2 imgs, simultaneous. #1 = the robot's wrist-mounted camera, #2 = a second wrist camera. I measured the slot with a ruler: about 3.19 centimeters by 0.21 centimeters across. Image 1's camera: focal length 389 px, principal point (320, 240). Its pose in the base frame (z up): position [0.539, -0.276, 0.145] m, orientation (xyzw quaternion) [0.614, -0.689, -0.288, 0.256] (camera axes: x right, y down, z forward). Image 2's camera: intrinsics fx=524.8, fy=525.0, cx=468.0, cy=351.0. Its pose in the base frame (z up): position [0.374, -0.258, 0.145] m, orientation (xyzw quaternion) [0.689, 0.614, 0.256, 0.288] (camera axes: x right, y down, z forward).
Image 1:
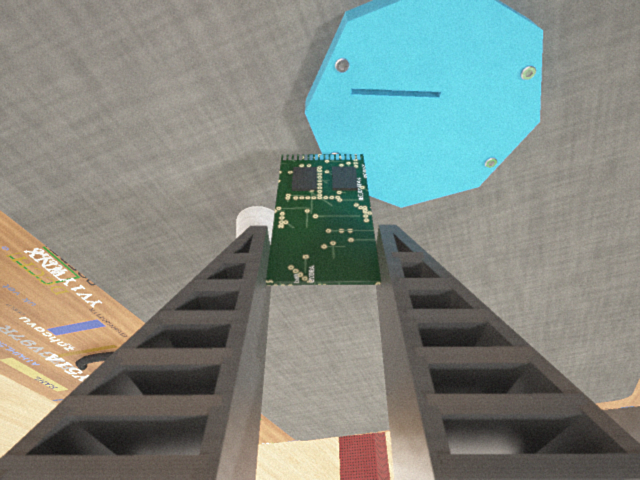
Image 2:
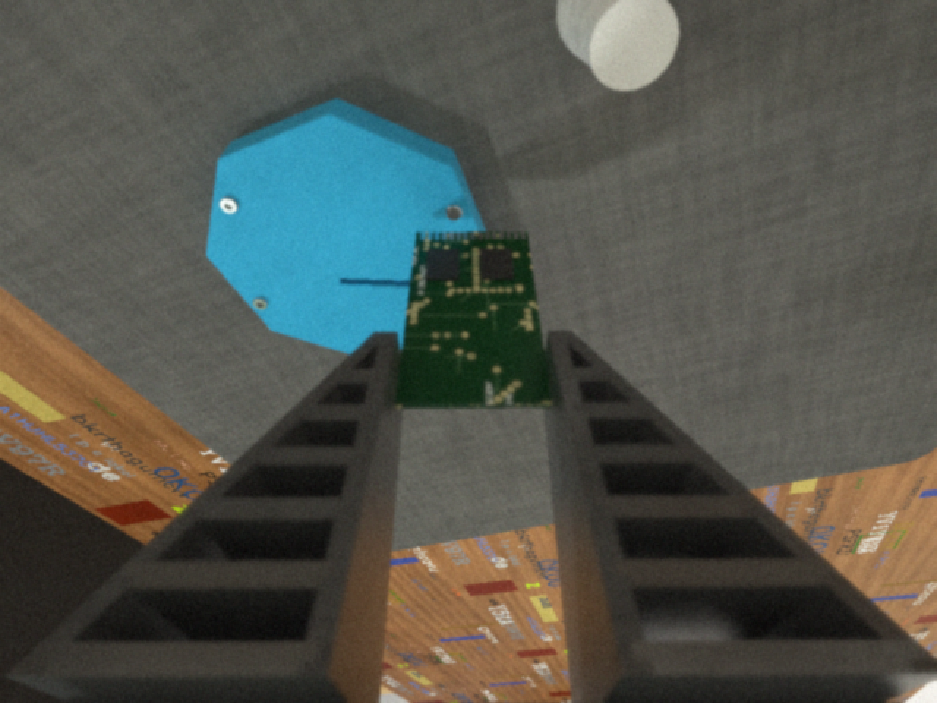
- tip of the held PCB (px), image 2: (471, 233)
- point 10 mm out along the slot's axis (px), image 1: (400, 107)
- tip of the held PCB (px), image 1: (322, 155)
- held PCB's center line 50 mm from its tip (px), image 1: (323, 250)

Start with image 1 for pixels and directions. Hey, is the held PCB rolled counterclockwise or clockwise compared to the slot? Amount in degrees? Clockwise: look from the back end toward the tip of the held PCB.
counterclockwise, 2.8°

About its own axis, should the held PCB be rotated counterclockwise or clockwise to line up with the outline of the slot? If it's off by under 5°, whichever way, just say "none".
none

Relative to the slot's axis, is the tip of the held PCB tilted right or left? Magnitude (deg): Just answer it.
0.0°
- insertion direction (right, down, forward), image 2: [0.00, -0.71, 0.70]
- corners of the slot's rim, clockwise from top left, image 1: (351, 89), (441, 92), (439, 98), (351, 94)
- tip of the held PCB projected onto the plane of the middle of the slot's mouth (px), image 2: (471, 223)
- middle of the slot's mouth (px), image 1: (396, 93)
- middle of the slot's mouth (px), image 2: (390, 283)
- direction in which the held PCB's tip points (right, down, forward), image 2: [0.00, -0.71, 0.70]
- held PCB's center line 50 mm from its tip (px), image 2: (472, 361)
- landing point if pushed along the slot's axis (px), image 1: (322, 147)
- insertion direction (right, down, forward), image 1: [0.00, -0.71, 0.70]

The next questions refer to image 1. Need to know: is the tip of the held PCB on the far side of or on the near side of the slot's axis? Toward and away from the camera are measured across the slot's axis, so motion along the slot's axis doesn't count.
far side

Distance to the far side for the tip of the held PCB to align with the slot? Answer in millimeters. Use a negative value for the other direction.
-16.7
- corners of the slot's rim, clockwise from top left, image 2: (339, 279), (439, 282), (439, 287), (340, 284)

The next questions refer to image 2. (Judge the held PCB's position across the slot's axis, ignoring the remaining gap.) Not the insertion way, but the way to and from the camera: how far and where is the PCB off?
25.2 mm too close to the camera

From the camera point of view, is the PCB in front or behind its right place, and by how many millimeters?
In front, 25.2 mm

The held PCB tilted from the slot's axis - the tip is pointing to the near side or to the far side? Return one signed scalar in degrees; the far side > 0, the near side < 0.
0.0
